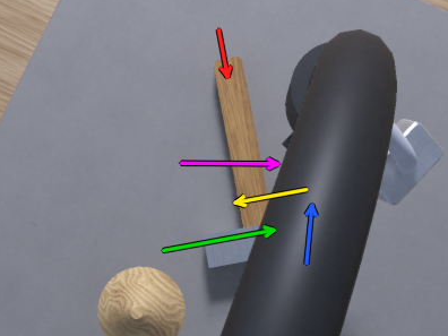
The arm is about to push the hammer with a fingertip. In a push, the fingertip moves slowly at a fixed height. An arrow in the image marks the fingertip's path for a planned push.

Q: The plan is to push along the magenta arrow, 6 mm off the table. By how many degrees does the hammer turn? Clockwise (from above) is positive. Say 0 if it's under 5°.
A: 36
